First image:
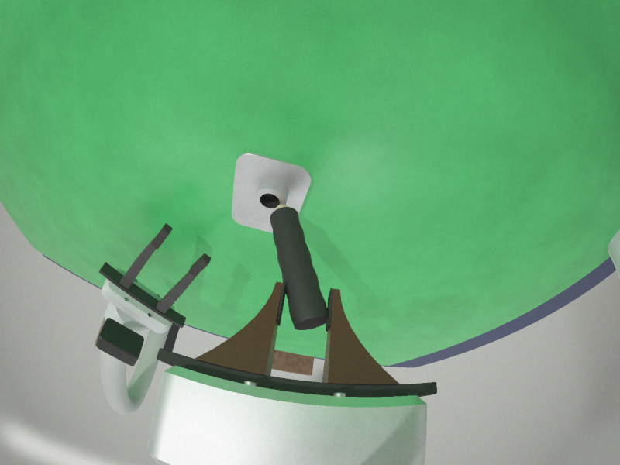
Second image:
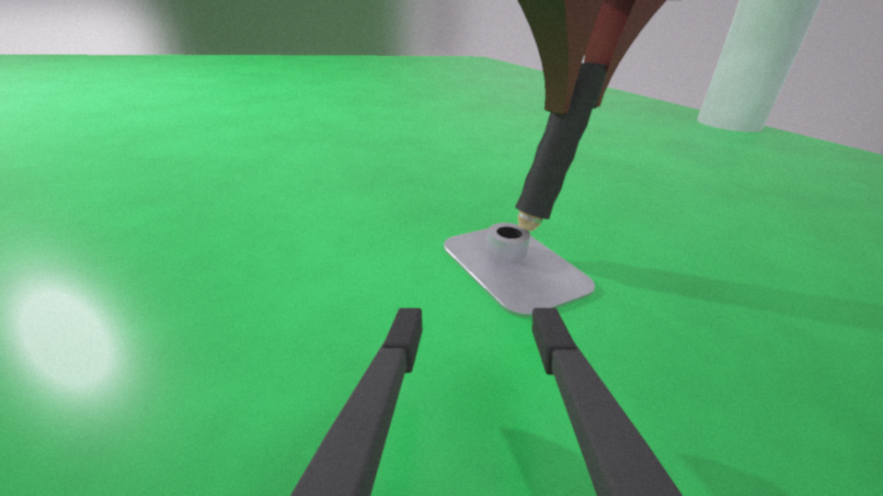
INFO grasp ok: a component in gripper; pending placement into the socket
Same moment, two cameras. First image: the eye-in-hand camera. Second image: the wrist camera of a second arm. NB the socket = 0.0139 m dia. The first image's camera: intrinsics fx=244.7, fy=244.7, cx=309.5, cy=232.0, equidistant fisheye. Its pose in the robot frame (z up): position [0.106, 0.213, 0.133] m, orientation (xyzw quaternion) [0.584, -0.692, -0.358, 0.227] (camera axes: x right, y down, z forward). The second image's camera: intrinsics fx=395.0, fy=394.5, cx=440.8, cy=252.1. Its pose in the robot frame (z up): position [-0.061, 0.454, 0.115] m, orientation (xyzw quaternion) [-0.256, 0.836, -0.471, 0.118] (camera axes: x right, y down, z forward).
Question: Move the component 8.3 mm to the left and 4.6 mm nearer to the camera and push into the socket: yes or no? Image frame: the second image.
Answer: No. Tilt the component's rear end 11° to the left and 17° nearer to the camera, pivoting on its tip. Then make that move, and push it straight in.
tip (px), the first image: (281, 208)
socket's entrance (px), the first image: (269, 201)
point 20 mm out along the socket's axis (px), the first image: (263, 222)
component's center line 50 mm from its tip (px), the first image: (297, 269)
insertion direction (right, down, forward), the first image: [0.10, -0.76, 0.64]
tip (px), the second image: (525, 228)
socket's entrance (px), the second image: (509, 232)
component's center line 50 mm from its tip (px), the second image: (561, 136)
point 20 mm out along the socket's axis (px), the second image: (514, 198)
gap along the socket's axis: 1.5 mm
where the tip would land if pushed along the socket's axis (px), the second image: (525, 230)
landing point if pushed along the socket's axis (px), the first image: (282, 206)

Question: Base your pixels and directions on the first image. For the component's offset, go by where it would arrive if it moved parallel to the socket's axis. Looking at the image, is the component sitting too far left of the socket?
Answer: No

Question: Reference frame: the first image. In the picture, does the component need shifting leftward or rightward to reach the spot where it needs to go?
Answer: It needs shifting leftward.
